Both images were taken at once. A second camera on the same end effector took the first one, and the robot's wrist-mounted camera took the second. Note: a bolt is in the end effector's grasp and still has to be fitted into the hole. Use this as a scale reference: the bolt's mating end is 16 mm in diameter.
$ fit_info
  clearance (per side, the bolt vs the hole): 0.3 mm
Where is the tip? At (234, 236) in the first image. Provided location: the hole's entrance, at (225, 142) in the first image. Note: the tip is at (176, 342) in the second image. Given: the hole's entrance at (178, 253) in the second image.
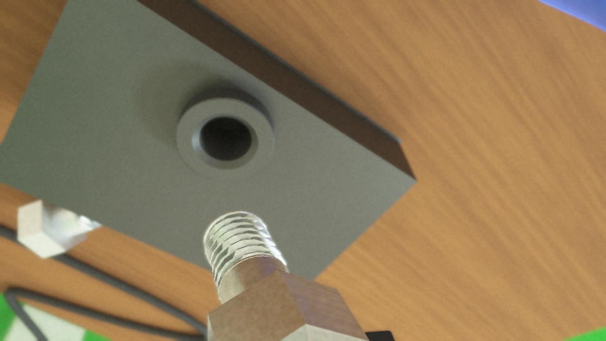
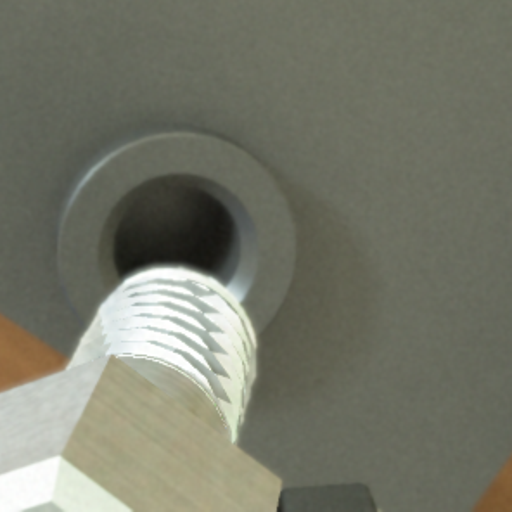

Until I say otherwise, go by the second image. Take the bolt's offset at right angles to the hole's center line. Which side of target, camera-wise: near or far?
Near.
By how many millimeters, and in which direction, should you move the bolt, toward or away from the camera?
3 mm away from the camera
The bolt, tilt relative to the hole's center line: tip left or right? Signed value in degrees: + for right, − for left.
17
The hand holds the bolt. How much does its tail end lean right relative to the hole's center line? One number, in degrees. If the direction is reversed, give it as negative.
-17
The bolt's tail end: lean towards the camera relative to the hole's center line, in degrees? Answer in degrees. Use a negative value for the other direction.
-1
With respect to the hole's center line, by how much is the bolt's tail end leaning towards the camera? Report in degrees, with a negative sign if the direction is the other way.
-1
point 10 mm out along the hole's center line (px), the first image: (223, 160)
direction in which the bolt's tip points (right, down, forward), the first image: [-0.35, -0.45, 0.82]
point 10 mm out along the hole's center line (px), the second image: (187, 274)
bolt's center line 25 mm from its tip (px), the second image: (119, 483)
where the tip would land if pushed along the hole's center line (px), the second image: (144, 237)
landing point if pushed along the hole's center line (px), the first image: (239, 148)
